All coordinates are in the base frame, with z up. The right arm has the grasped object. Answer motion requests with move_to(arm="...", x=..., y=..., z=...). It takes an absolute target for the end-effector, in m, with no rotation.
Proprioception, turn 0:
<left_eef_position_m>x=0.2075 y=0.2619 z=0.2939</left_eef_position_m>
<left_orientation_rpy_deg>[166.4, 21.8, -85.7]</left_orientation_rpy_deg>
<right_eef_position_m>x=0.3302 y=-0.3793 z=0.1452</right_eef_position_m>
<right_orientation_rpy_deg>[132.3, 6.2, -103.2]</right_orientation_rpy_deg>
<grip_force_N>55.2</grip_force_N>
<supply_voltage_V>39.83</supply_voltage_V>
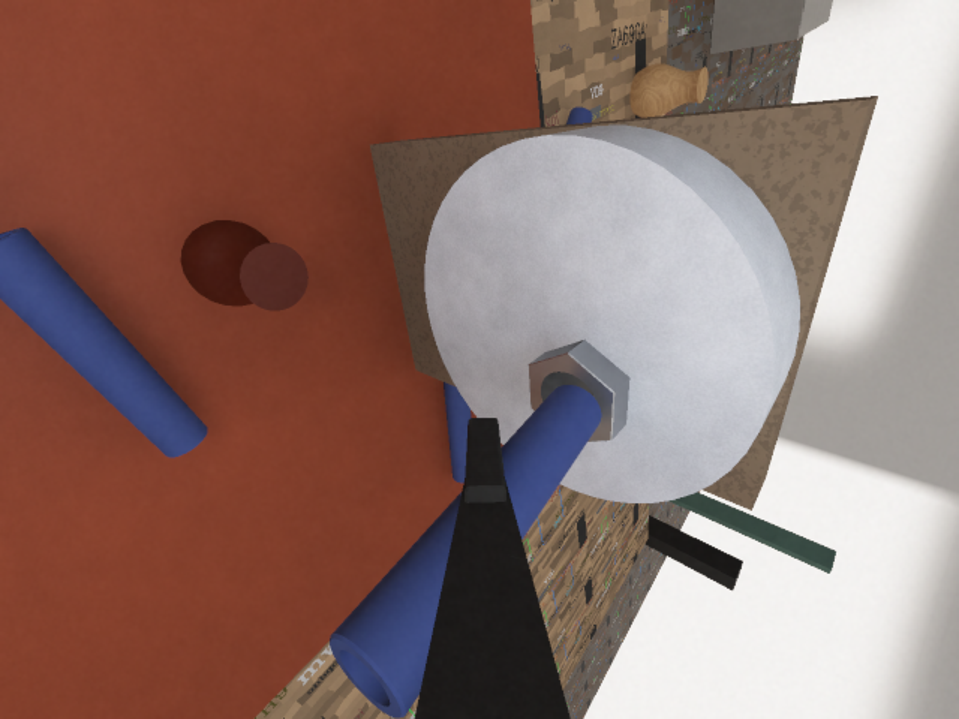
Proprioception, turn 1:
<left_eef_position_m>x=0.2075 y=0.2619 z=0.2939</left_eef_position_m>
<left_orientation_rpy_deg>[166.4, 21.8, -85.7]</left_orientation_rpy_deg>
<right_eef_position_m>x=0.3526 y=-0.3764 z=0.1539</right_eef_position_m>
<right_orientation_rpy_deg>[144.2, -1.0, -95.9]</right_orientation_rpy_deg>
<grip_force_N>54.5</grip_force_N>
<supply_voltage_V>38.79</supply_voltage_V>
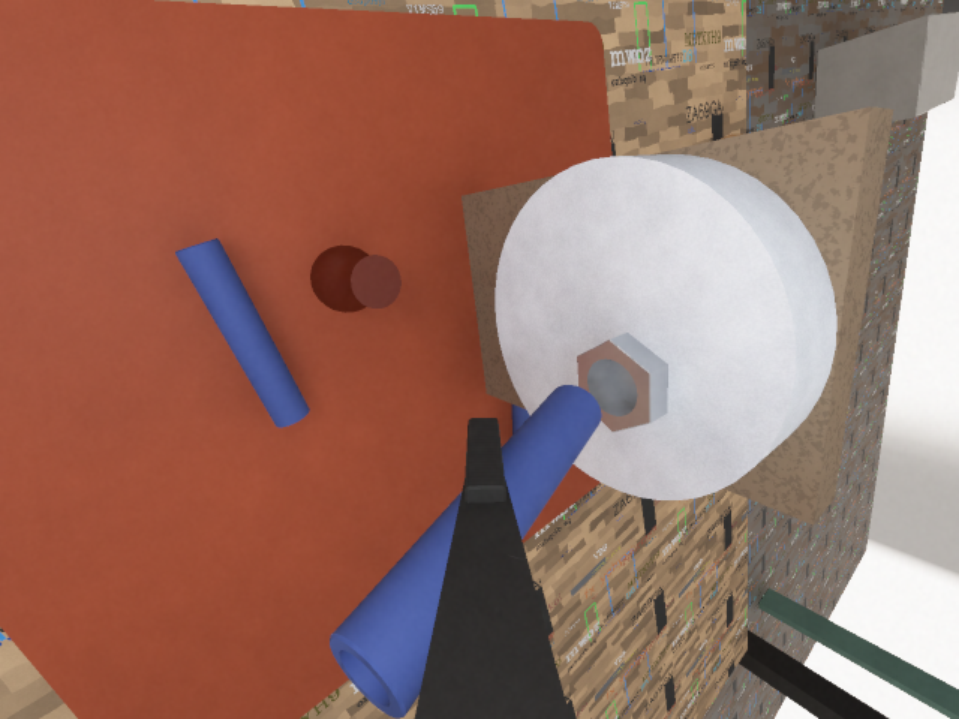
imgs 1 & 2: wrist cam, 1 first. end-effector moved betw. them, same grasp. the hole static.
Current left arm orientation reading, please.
[166.4, 21.8, -85.7]
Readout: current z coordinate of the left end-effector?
0.2939
